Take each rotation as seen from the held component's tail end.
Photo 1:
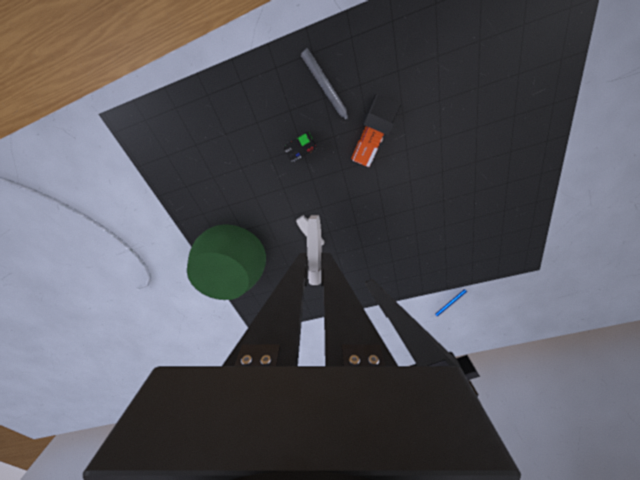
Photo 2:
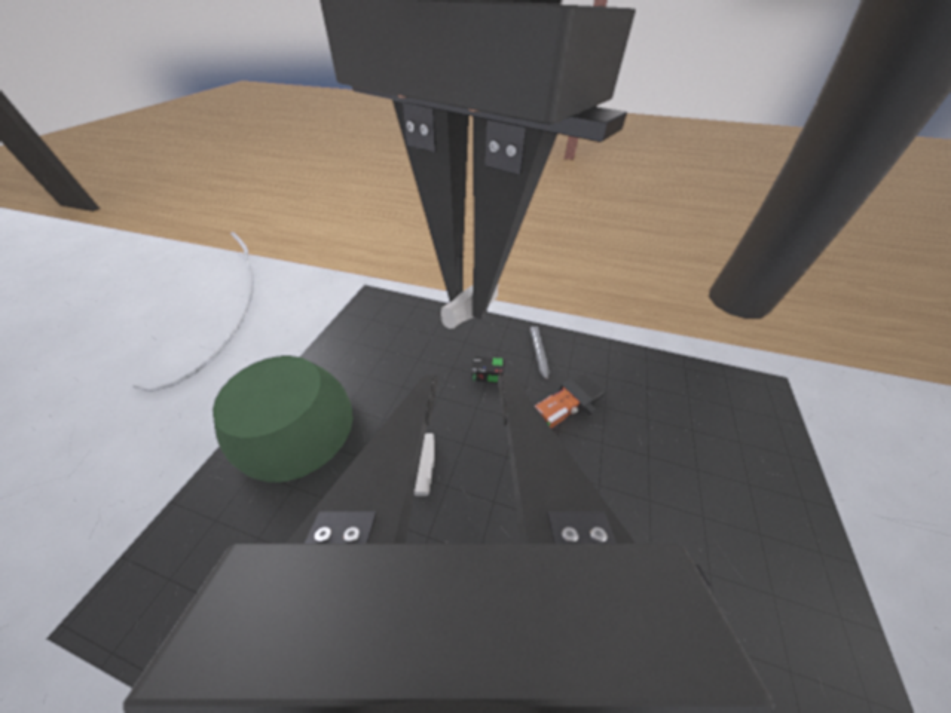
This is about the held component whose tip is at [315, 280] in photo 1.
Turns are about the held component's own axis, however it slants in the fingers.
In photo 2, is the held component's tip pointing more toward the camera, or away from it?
toward
